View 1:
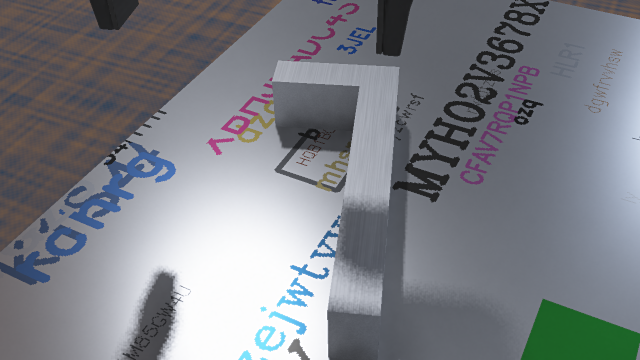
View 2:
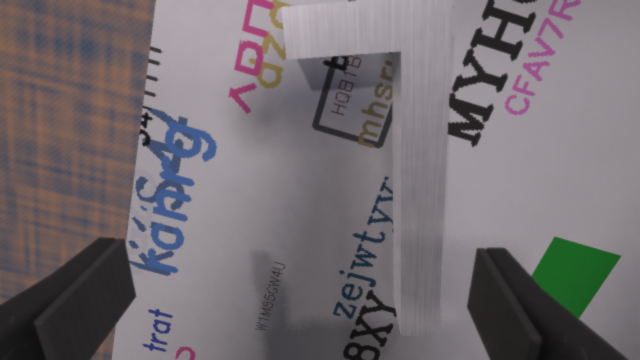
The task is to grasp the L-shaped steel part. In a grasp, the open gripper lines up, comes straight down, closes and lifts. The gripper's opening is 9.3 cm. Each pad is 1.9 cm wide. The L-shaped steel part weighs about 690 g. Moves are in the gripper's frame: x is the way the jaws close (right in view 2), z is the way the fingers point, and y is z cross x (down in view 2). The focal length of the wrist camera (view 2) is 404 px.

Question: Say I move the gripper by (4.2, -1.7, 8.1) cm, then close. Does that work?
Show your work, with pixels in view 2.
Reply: Open fingertips: (305, 134) and (518, 137)
Their height above the table: 0.4 cm
Way in: clear.
The fingers overlap it by 2.3 cm from their tips.
Width at the pads: 1.8 cm
Once gripped, the pads press on it head-on.
Weight: about 690 g
Center of mass: (402, 151), 0.7 cm horizontally from the middle of where it's gripped
The pads can hold that.
Answer: Yes
